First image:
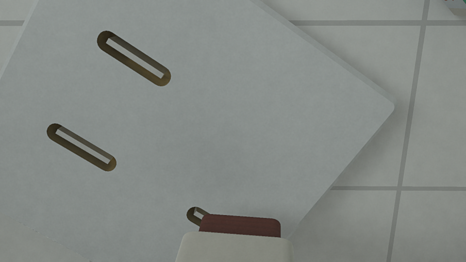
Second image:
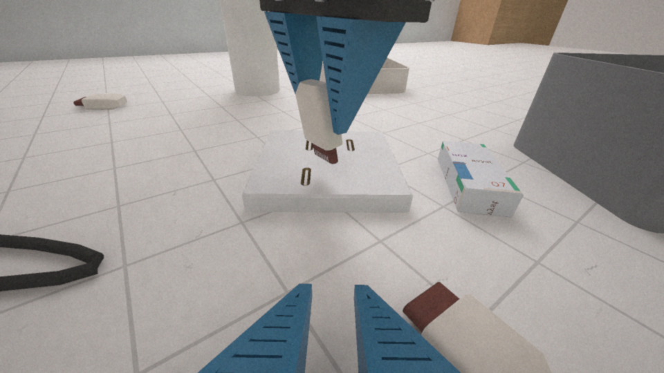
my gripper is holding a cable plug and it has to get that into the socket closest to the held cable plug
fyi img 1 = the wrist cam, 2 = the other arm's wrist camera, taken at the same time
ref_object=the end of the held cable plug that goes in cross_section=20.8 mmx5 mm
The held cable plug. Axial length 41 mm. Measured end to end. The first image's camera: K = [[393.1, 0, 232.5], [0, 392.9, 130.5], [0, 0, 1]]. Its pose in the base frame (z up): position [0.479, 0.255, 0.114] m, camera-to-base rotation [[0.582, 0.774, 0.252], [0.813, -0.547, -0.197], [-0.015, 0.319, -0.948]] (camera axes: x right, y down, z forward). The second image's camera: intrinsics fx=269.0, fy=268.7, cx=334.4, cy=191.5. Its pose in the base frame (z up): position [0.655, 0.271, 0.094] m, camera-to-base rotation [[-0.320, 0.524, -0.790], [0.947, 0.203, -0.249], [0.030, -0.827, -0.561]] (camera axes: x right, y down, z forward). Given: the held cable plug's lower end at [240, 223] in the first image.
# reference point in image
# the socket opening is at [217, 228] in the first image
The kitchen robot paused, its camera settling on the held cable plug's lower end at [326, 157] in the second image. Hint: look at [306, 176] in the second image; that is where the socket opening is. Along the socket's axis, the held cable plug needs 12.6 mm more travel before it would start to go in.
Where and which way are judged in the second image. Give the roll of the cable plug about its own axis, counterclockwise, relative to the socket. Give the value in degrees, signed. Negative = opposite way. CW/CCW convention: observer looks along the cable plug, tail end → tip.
+33
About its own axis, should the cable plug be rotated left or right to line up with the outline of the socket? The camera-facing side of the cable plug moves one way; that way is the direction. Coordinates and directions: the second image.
left
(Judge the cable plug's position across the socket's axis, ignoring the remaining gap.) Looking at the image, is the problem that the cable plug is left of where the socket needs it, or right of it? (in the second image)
It's right of it.
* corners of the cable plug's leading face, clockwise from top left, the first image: [202, 212], [280, 218], [279, 233], [202, 227]
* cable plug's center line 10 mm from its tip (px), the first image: [237, 250]
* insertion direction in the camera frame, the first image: [0.01, -0.32, 0.95]
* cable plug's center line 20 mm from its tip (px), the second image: [320, 124]
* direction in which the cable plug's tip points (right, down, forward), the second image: [0.14, 0.81, 0.57]
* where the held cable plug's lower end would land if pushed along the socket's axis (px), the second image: [325, 176]
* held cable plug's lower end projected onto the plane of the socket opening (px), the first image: [240, 199]
